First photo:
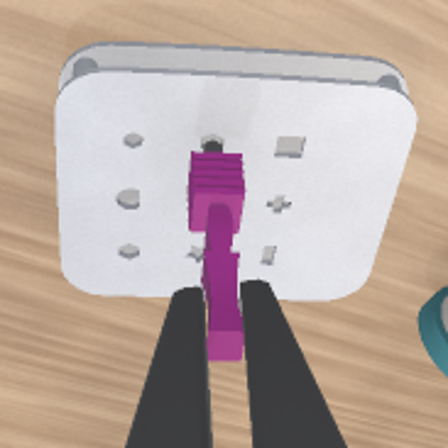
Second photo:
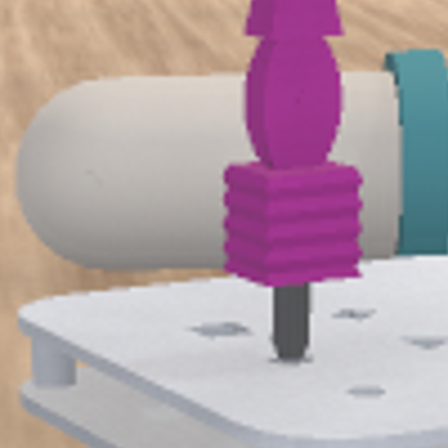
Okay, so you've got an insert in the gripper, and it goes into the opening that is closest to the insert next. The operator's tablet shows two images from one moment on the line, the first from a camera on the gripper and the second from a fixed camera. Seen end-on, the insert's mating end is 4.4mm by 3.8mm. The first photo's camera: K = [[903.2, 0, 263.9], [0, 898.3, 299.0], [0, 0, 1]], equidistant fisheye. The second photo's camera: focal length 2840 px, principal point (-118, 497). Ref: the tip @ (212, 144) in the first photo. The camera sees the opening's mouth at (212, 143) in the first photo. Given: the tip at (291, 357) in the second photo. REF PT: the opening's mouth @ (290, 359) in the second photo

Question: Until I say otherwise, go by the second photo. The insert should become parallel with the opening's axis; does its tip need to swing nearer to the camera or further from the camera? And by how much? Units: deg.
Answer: 0°
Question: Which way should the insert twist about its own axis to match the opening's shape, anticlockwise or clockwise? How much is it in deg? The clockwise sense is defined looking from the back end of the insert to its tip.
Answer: Can't tell exactly from this view: probably between 7° clockwise and 22° anticlockwise. A closer look or another angle would help.
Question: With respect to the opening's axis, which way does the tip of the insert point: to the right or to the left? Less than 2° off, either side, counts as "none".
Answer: none
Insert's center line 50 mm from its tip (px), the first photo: (224, 340)
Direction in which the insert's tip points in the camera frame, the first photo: [-0.08, -0.77, 0.64]
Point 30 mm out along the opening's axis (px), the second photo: (292, 71)
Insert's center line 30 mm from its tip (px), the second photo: (292, 70)
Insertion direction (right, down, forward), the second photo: [0.03, 0.96, 0.27]
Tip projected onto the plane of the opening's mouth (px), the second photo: (290, 359)
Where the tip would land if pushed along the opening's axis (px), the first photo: (212, 143)
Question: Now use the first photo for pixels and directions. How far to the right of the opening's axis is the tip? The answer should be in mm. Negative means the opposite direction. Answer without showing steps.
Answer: 0.1
